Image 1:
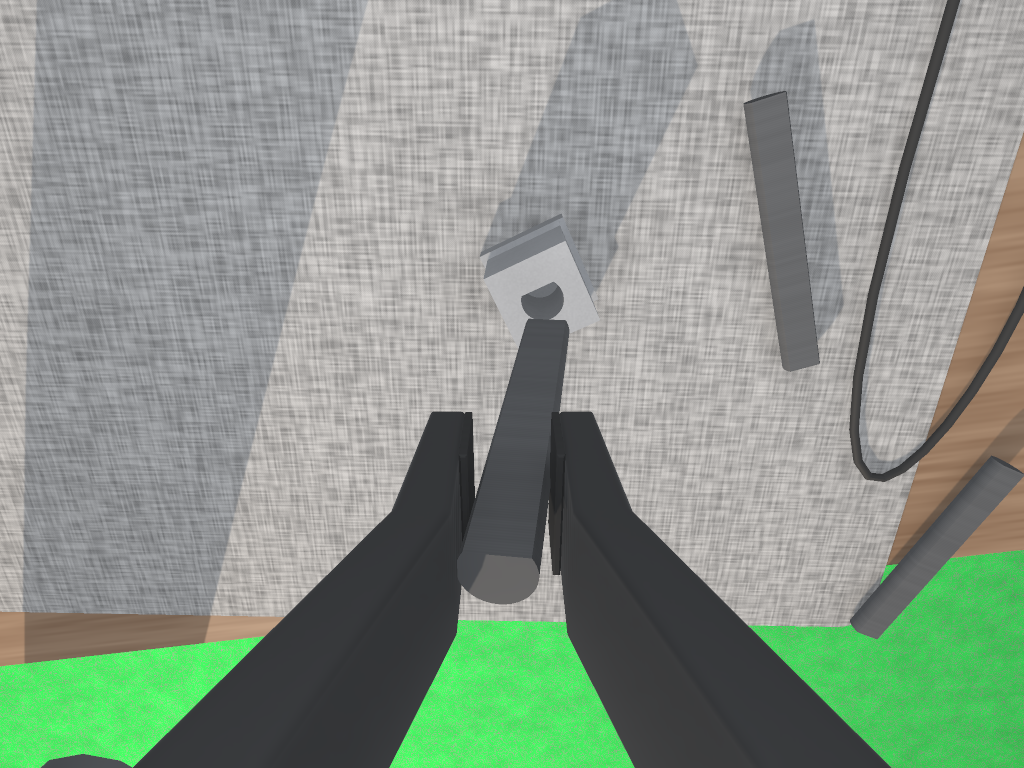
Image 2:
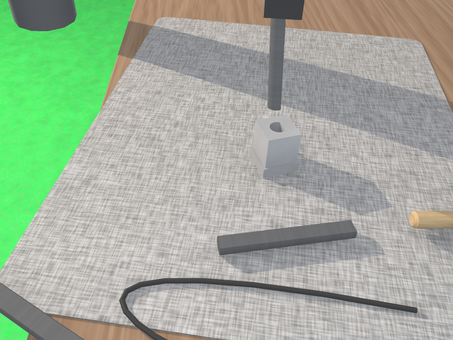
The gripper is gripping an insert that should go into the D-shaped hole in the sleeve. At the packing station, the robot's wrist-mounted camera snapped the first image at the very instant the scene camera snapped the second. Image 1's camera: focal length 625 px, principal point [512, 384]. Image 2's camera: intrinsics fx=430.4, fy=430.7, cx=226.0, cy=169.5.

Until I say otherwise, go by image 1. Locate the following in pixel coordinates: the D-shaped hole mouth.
[542, 300]

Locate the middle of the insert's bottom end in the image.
[546, 331]

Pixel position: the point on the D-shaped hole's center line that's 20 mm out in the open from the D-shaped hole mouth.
[545, 320]

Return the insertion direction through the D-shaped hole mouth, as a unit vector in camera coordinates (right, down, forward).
[0.01, -0.40, 0.92]

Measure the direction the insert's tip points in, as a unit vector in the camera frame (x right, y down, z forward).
[0.13, -0.46, 0.88]

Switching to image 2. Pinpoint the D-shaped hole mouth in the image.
[278, 127]

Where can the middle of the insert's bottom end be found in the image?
[276, 106]

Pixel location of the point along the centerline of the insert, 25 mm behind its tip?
[277, 74]

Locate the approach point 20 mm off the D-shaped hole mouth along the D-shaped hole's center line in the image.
[281, 105]

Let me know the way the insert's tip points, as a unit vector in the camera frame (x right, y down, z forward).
[0.02, 0.82, 0.57]

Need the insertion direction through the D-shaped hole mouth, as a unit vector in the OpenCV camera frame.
[-0.03, 0.74, 0.67]

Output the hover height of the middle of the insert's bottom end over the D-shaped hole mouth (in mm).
18.6

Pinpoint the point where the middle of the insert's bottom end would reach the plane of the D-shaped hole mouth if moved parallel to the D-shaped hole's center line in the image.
[273, 127]

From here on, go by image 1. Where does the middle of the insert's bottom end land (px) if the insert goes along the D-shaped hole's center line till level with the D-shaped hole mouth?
[544, 311]

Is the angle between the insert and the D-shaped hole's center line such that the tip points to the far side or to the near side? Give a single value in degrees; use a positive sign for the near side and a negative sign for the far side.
3

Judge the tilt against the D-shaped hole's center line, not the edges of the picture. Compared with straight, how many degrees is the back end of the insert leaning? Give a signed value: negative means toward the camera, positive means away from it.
+3°

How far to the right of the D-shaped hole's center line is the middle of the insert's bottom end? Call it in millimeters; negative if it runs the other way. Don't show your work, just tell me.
0.1

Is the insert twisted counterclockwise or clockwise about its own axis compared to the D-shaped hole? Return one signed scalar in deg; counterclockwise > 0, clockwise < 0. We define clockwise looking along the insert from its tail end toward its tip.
-25

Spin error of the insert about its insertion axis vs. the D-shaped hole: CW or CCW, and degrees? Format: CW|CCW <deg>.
CW 25

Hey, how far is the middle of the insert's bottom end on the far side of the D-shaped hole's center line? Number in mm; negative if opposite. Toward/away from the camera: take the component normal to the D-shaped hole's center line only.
3.7

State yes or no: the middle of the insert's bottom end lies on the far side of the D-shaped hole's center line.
Yes

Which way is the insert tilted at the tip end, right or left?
Right

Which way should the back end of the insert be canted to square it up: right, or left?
It should be canted right.
